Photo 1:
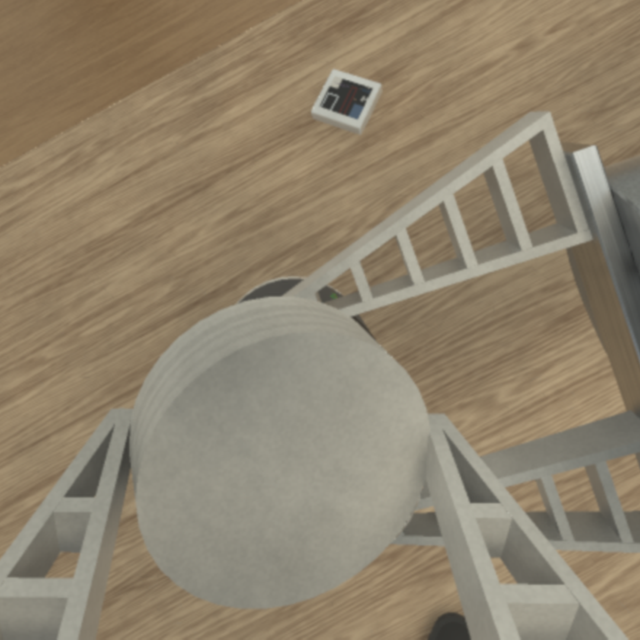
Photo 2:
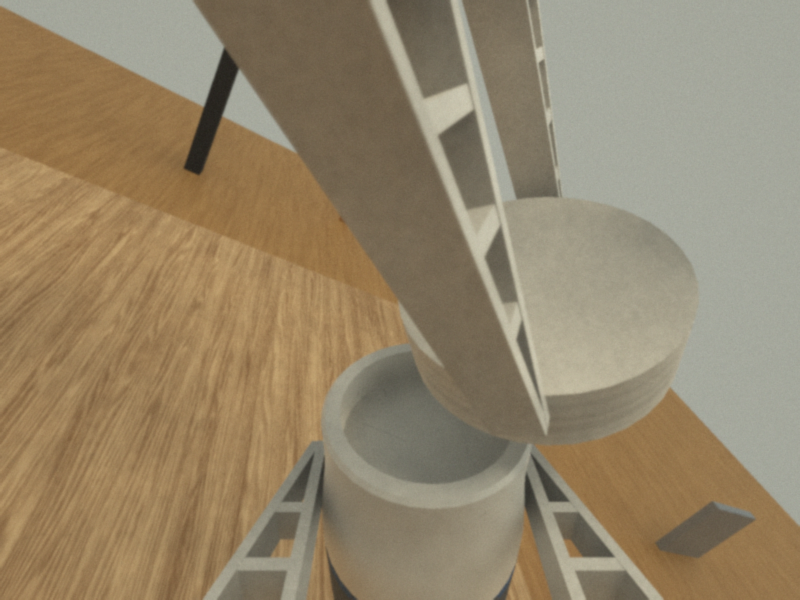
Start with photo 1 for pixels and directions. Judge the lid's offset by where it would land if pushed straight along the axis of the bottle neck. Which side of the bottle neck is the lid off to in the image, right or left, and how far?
Left, 9.6 mm
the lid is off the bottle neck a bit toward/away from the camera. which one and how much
toward, 21.4 mm
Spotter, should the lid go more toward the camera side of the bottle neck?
No
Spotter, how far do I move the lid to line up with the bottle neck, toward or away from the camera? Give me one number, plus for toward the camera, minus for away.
-21.4 mm
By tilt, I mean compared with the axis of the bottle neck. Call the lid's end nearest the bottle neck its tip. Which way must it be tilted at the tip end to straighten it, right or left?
right
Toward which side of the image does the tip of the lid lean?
Left
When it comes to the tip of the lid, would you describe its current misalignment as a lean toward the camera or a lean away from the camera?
Toward
